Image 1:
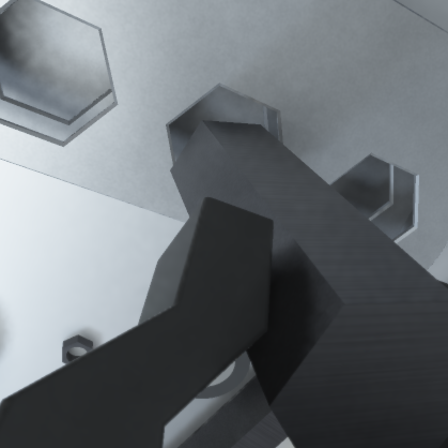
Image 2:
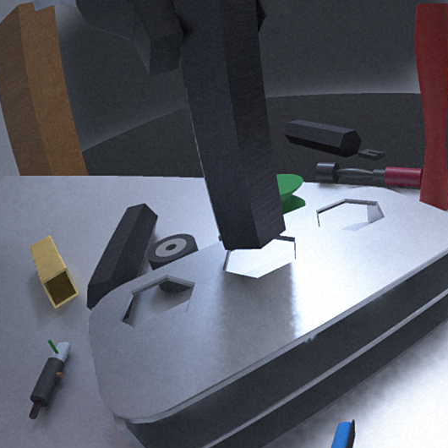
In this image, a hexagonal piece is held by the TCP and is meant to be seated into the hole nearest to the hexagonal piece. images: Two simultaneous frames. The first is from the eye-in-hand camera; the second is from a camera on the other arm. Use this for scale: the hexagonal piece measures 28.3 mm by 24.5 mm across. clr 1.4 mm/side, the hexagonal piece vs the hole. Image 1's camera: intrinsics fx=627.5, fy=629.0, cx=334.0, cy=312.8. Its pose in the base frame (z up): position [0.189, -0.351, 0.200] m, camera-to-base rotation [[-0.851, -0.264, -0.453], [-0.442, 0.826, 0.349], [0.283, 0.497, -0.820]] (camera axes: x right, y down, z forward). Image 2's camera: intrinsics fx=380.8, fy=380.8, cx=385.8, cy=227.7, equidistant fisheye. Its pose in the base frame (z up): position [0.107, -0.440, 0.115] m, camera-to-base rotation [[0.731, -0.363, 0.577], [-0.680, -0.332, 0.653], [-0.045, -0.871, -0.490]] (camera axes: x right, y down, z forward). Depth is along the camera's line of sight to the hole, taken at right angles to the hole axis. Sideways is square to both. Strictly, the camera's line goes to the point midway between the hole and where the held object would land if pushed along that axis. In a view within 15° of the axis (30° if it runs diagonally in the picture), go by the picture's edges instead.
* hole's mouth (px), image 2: (260, 253)
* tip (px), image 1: (228, 173)
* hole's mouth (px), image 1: (228, 150)
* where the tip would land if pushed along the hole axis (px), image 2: (256, 249)
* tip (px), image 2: (251, 231)
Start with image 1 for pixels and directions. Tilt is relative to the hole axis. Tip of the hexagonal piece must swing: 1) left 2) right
2
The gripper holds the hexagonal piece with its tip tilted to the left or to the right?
The tip is tilted to the left.
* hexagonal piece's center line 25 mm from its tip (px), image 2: (238, 172)
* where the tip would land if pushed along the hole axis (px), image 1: (223, 162)
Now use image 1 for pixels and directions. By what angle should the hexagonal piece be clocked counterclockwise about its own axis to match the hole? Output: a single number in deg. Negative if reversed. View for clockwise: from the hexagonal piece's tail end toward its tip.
-19
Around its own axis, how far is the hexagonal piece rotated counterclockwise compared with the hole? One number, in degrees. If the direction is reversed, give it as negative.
+19
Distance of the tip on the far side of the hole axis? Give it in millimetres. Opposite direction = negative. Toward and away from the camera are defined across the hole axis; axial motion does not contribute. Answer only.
+2.4
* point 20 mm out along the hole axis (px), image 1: (241, 174)
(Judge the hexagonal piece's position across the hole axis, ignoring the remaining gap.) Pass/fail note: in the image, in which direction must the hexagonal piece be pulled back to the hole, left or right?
Right
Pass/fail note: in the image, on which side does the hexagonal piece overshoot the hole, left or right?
Left
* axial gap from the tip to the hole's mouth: 8.6 mm
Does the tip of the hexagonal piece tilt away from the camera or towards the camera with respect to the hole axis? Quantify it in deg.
1 degree away
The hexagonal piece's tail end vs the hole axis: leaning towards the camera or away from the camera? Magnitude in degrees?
1 degree towards
